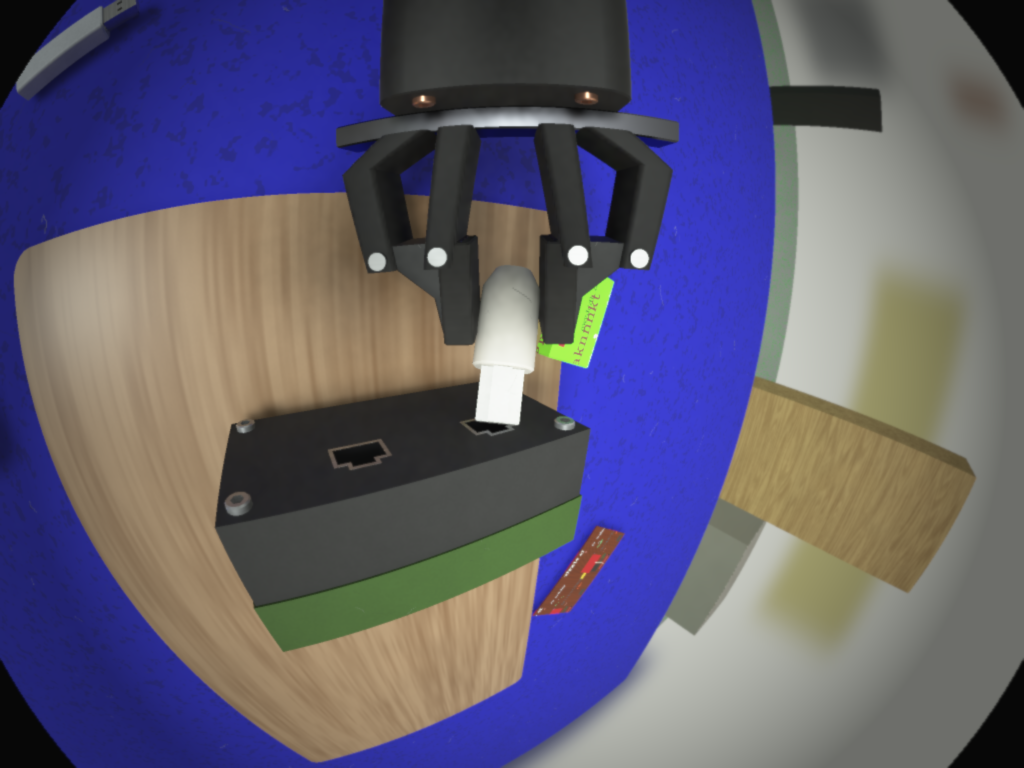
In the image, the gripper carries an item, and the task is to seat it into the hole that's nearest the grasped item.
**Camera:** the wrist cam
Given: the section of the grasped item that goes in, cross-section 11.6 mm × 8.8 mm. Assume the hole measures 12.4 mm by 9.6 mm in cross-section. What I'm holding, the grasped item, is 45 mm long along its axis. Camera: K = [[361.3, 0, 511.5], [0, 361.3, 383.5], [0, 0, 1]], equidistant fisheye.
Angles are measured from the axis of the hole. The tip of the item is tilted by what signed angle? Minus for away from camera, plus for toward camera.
+26.9°
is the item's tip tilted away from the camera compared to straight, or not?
no
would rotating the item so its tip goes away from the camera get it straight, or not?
yes
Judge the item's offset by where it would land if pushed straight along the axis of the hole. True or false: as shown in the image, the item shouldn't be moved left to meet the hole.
False
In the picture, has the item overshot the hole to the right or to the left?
It has overshot to the right.
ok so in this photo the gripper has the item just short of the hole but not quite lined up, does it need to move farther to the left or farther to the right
farther to the left
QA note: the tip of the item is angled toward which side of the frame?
Left
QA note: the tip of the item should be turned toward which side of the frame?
Right
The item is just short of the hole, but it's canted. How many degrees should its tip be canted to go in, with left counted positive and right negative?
-3.9°
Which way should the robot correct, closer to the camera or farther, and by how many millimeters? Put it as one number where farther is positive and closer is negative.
+3.3 mm
